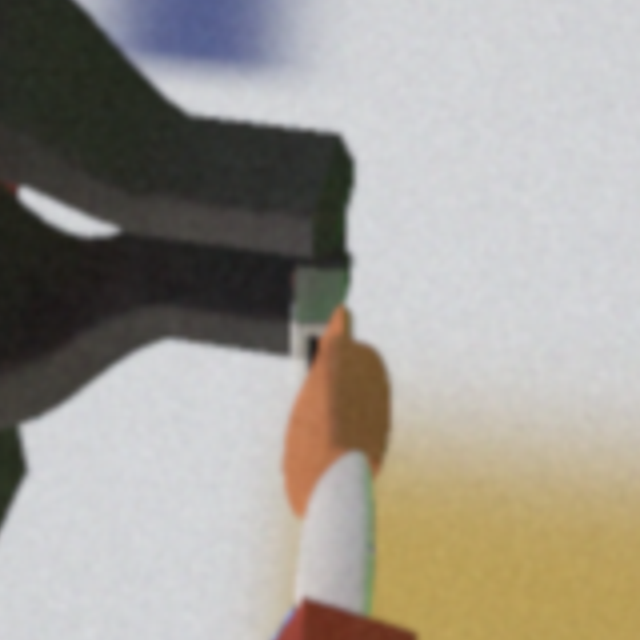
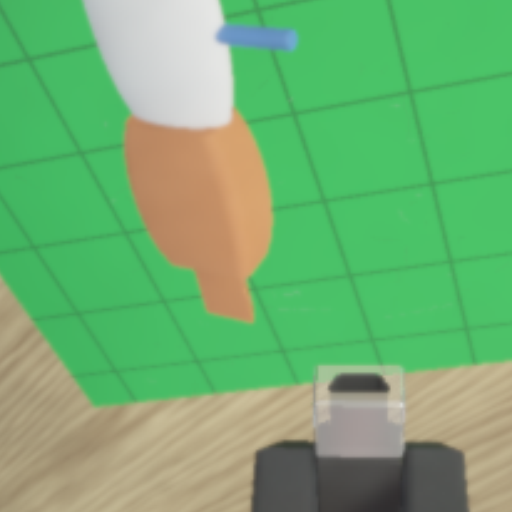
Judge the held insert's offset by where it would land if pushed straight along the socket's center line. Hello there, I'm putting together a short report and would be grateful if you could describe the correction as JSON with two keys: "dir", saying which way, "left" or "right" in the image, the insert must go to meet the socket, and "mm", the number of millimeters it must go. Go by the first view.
{"dir": "left", "mm": 1.7}

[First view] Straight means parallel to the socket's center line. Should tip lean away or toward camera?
toward

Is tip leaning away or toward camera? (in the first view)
away

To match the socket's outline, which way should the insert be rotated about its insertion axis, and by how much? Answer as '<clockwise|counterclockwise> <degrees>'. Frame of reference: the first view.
counterclockwise 23

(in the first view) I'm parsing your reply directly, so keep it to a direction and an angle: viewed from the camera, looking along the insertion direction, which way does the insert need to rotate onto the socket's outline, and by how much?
counterclockwise 23°

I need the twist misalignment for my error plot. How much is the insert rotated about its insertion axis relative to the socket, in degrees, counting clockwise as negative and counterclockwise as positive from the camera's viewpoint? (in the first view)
-23°

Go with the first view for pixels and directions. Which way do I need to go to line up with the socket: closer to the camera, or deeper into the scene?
Deeper into the scene.
